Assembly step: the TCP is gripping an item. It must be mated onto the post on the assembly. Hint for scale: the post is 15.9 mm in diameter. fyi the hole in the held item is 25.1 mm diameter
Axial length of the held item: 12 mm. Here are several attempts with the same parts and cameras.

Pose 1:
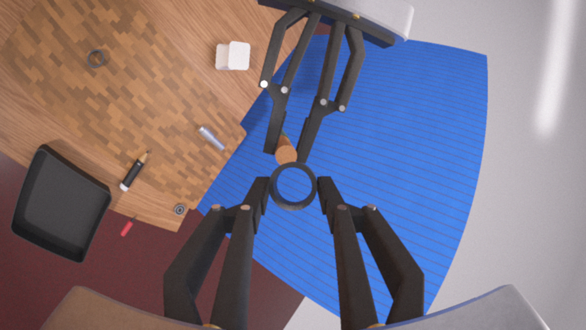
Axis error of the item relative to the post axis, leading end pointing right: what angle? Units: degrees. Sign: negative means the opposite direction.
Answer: 9
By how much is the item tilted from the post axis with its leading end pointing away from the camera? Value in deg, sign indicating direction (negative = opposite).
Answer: 15
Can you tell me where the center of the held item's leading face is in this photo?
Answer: [294, 184]
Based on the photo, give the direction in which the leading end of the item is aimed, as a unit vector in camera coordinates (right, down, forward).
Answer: [0.12, -0.05, 0.99]

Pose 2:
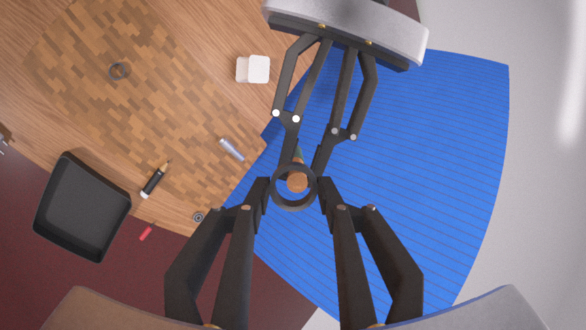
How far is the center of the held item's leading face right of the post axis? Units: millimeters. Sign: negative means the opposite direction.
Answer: -2.7
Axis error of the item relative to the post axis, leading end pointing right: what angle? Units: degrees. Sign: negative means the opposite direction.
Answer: 0
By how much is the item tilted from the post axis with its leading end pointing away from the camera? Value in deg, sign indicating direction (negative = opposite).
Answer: 0
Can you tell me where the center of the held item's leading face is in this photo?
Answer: [293, 183]
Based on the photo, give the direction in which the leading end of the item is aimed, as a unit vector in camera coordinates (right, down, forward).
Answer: [0.00, -0.22, 0.98]

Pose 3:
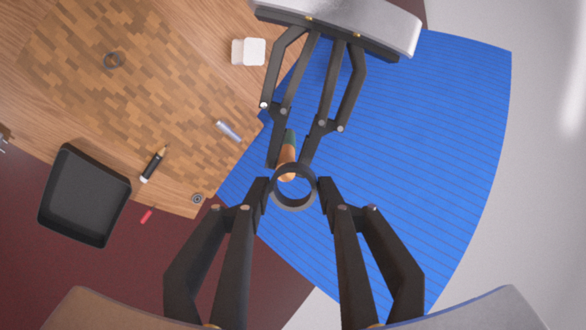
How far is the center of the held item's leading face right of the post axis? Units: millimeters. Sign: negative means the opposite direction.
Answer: 7.2
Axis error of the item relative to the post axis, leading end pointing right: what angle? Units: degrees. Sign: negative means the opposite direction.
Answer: 8
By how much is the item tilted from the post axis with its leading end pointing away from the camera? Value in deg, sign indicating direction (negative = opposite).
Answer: -1
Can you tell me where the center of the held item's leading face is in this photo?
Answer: [294, 183]
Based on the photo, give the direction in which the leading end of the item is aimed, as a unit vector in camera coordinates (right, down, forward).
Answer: [0.13, -0.32, 0.94]

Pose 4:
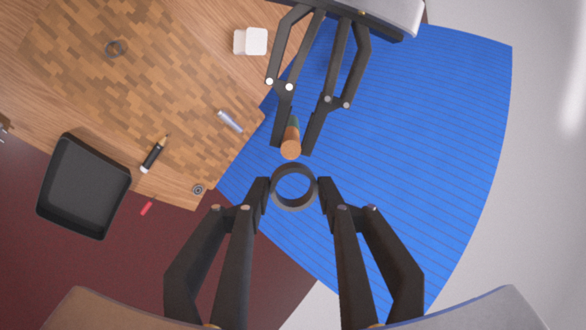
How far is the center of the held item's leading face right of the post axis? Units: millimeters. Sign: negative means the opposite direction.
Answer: 1.8
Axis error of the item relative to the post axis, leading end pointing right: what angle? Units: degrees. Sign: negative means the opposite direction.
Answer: -6
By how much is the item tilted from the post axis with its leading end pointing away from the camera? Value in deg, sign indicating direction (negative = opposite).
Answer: 0
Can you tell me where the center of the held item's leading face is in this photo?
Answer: [292, 183]
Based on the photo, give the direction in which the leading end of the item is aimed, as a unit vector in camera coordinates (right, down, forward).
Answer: [-0.11, -0.33, 0.94]
